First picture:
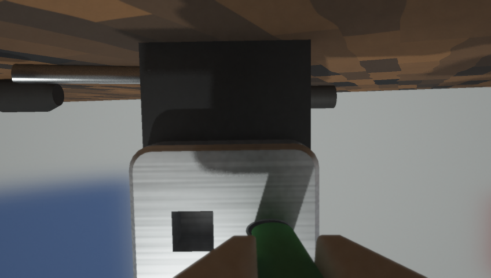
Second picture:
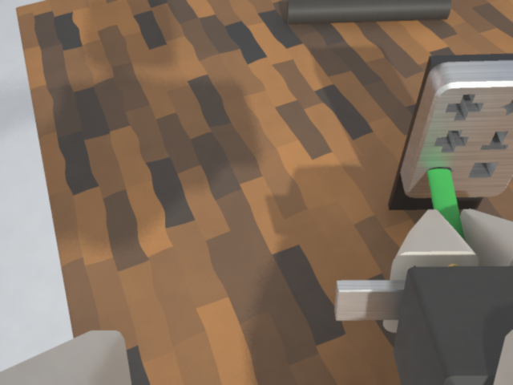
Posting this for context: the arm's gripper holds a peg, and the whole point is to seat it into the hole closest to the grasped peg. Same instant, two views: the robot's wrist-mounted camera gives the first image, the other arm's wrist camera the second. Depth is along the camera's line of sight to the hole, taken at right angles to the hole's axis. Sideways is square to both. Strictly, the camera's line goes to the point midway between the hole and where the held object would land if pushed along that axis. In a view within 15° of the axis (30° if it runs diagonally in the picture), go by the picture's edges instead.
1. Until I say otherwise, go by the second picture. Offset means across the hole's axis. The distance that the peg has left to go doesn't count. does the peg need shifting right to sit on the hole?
yes

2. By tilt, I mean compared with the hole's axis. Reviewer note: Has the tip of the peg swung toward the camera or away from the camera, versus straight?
The tip has swung 6° toward the camera.

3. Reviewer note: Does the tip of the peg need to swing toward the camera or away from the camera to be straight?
The tip needs to swing 6° away from the camera.

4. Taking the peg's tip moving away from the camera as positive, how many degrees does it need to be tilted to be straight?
6°

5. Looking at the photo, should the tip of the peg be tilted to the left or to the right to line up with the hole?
To the left.

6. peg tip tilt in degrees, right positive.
4

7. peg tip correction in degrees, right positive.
-4
